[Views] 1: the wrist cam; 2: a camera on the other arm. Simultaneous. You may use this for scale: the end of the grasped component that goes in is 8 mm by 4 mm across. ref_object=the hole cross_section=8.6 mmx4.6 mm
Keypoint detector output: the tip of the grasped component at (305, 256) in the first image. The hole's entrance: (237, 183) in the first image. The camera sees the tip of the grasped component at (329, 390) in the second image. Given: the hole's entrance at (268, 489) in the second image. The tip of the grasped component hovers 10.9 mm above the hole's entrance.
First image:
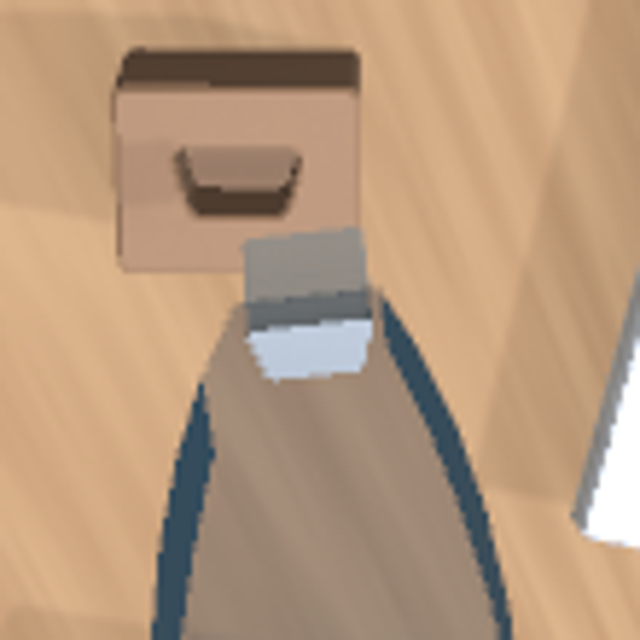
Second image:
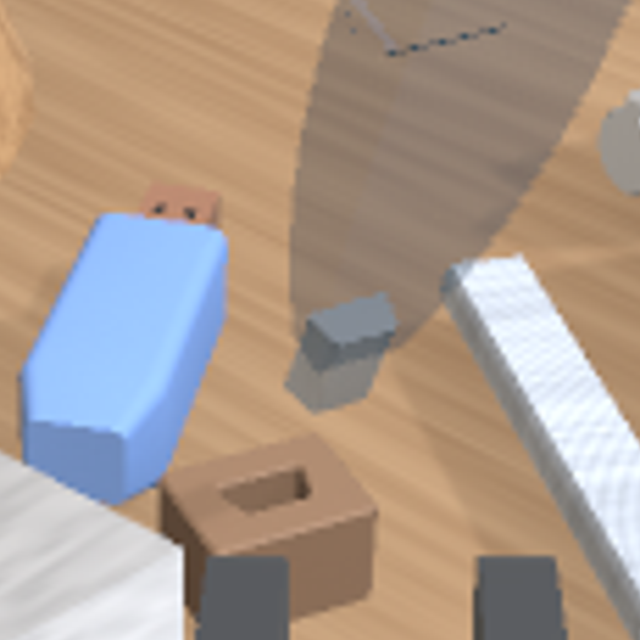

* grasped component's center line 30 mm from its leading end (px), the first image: (328, 561)
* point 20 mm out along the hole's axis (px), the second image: (275, 307)
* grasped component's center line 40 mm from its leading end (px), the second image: (459, 65)
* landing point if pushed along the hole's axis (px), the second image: (323, 486)
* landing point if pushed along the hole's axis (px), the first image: (308, 208)
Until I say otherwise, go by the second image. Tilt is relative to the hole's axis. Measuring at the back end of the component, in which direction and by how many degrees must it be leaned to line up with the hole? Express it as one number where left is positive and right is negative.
+12°
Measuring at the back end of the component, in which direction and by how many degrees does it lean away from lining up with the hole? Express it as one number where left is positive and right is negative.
-12°
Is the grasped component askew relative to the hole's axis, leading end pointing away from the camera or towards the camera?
away
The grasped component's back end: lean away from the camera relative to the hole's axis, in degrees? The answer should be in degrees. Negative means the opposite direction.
-15
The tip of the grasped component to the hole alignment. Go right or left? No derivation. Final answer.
left
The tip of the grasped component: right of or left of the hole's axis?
right
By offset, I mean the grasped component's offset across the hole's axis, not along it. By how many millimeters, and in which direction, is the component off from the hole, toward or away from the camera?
1 mm away from the camera
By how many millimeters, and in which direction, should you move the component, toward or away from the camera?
1 mm toward the camera
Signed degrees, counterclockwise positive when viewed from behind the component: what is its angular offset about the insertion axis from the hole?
+6
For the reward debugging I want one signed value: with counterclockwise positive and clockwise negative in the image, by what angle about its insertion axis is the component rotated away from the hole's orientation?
6°
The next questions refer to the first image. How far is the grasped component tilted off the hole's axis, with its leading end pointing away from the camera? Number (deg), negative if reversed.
-18
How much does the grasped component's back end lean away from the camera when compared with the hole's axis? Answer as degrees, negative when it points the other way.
+18
